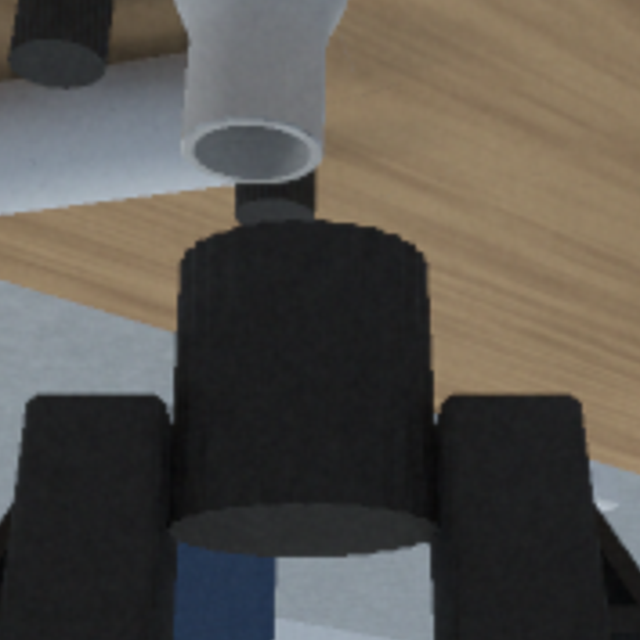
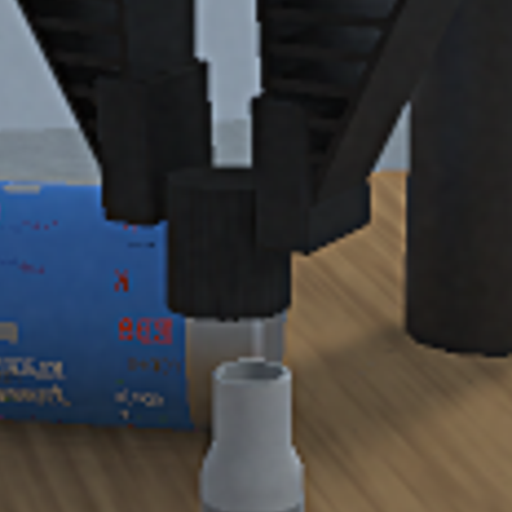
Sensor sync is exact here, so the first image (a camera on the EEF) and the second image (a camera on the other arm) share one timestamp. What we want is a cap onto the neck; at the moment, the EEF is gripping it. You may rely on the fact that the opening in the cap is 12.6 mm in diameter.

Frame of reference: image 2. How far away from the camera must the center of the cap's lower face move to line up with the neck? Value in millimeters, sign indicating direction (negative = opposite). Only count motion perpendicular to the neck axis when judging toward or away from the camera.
-2.2
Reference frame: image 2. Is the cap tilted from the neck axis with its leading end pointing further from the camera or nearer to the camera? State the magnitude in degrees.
2.9° nearer
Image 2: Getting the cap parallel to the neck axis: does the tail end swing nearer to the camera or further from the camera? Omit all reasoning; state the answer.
Nearer
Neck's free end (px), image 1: [252, 153]
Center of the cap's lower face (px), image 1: [303, 266]
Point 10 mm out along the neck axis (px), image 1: [245, 278]
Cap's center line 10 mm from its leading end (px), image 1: [303, 407]
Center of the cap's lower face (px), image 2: [227, 304]
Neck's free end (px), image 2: [252, 372]
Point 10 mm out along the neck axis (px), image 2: [252, 303]
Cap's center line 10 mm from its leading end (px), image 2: [228, 234]
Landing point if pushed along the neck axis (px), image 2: [227, 366]
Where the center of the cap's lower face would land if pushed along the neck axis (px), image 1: [306, 153]
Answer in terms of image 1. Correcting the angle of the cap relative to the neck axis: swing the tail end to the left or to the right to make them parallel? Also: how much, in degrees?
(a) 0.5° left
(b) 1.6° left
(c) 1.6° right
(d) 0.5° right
b
